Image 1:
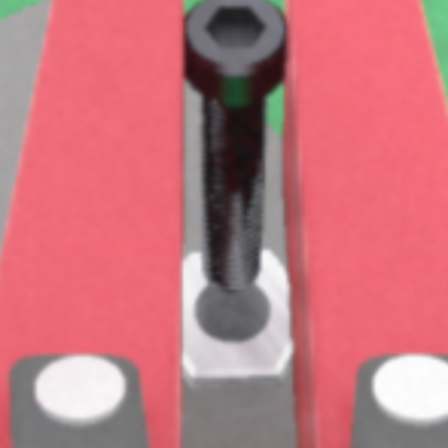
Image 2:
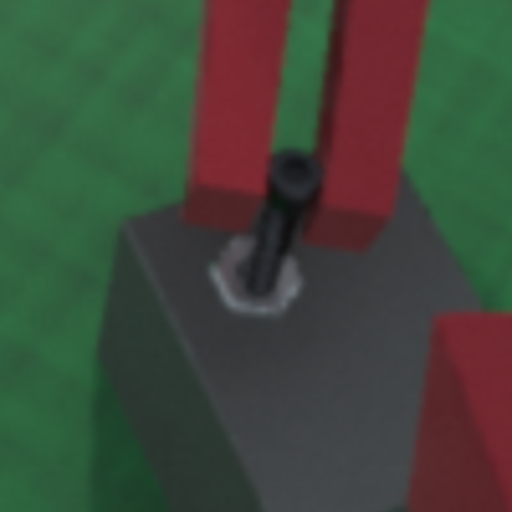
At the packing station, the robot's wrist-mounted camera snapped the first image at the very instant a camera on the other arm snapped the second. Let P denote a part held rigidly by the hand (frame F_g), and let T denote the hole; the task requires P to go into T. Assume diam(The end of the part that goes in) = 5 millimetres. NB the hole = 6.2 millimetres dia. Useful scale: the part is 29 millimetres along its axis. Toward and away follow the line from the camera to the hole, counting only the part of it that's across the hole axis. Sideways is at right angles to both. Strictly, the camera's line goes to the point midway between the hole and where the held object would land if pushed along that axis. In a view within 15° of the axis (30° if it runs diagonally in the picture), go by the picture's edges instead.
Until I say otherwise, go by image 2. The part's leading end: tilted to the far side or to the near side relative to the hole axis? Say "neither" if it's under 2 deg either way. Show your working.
If it were straight, the part would be seen about 30° from end-on
It's seen about 30° from end-on
Its top leans 30 - 30 = 0°
Final answer: neither
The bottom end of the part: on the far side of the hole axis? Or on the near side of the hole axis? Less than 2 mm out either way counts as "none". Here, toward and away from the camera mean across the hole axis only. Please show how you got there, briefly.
Image 2: leading end at [258, 283], hole at [257, 273]
Image 1: leading end at [231, 267], hole at [232, 309]
Let g be the gap along the axis, d the offset away from image 2's camera, and s the offset to the right in image 2
s ≈ 0.6 mm
In image 2 it looks -1.3 mm out along the axis: 0.5 g + 0.86 d = -1.3
In image 1 it looks 3.2 mm out along the axis: 0.55 g - 0.83 d + 0.13 s = 3.2
Solving: g = 1.8 mm, d = -2.6 mm
Final answer: near side
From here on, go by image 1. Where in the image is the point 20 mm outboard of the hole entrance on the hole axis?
[235, 156]
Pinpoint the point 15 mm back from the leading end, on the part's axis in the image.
[233, 152]
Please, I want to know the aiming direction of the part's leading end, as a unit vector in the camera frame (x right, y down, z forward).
[0.00, 0.72, 0.70]
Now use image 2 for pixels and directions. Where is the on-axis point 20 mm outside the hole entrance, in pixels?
[281, 200]
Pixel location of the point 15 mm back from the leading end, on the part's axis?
[276, 229]
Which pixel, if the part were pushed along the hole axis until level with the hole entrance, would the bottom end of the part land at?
[256, 289]
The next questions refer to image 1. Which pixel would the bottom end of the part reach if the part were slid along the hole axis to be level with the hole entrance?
[230, 281]
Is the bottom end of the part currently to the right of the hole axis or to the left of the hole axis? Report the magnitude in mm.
0.2 mm left
